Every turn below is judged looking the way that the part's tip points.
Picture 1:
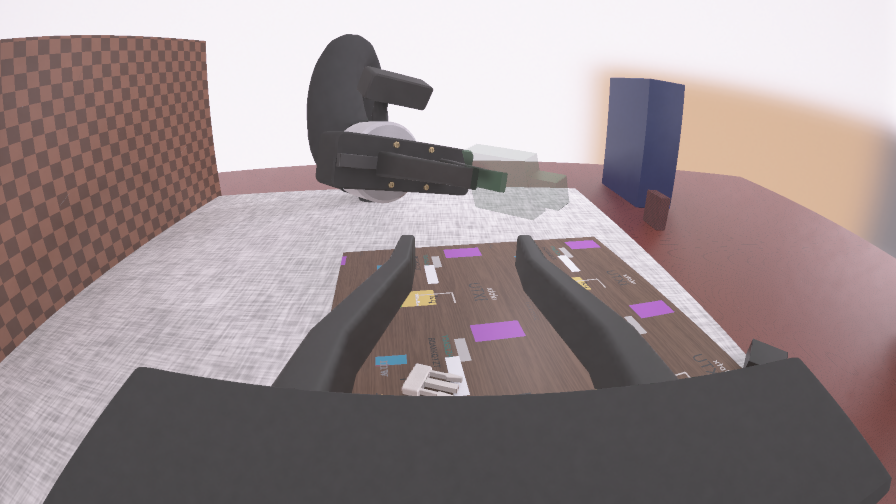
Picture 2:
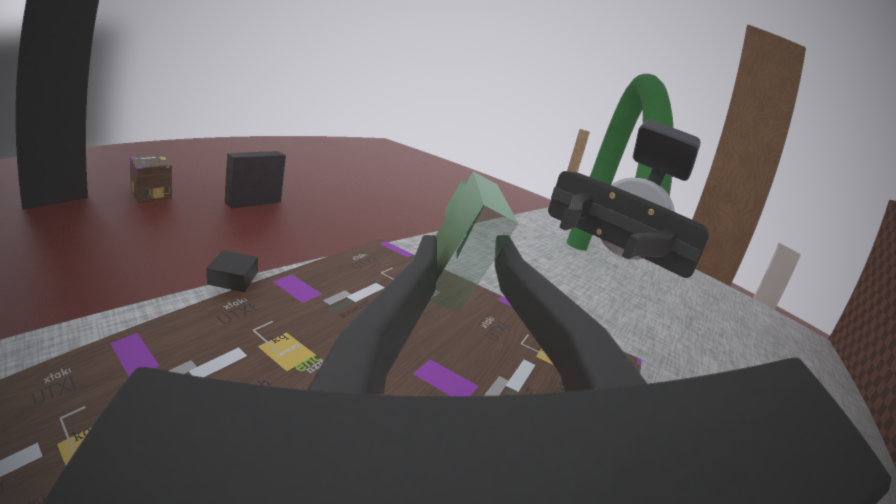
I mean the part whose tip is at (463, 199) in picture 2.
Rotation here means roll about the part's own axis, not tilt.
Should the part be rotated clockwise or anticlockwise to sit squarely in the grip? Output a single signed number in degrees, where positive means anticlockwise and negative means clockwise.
29
